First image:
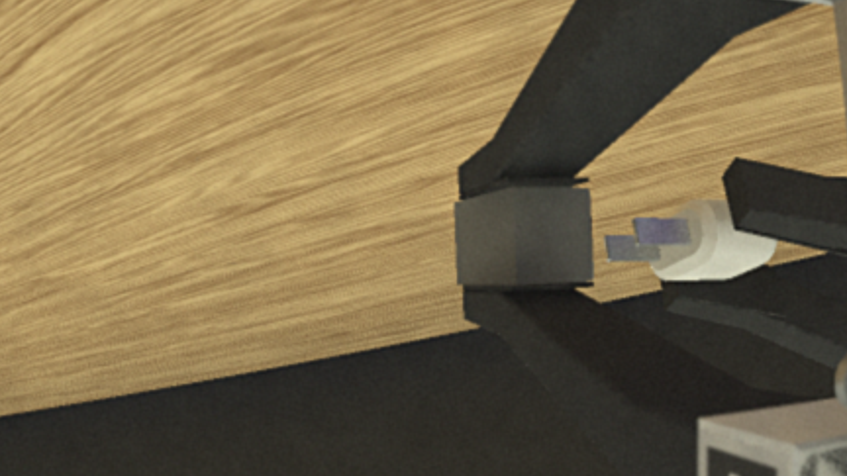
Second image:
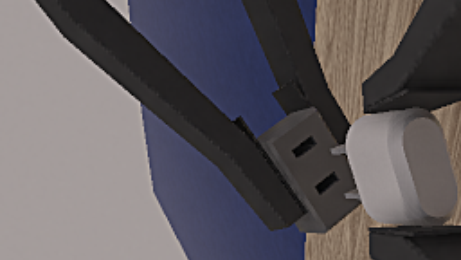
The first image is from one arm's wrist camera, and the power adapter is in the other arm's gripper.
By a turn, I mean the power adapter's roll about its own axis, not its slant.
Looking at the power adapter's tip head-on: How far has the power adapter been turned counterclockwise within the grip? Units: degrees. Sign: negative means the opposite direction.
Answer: -18

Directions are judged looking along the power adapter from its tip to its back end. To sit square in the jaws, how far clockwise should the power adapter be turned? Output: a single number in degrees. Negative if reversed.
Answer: -18

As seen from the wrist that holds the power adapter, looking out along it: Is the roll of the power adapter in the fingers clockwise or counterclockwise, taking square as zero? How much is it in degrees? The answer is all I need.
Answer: Counterclockwise, 18 degrees
